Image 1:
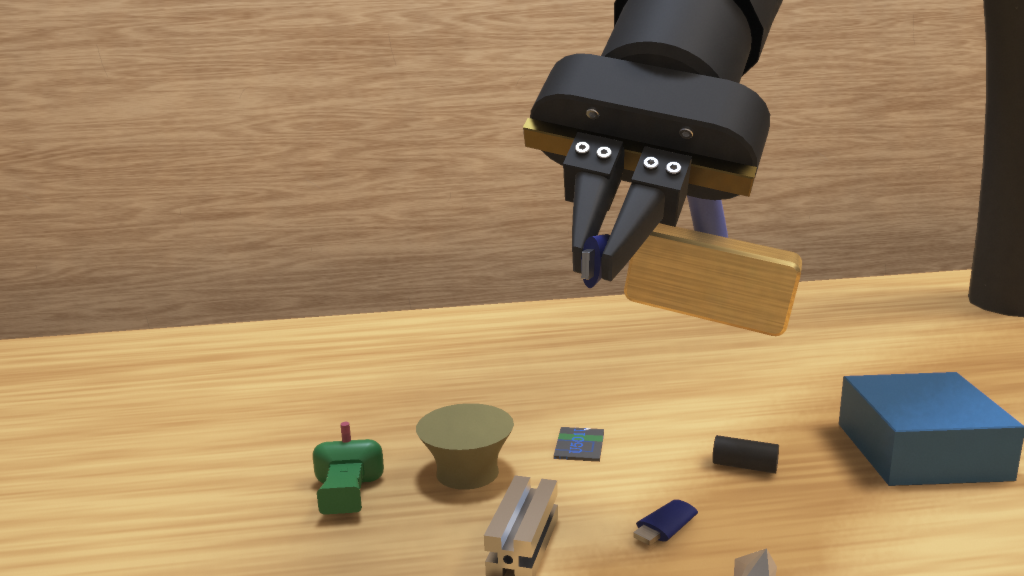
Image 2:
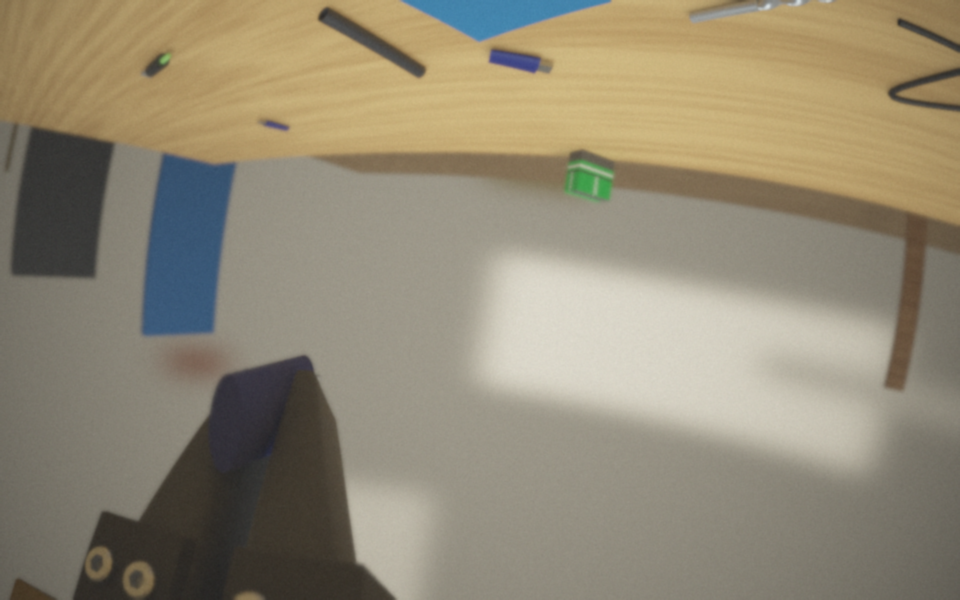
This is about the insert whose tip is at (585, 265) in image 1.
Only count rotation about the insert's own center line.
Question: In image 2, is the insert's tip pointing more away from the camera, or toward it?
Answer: Away
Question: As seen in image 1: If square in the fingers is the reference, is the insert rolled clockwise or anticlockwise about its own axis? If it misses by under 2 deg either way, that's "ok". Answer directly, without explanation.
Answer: Anticlockwise
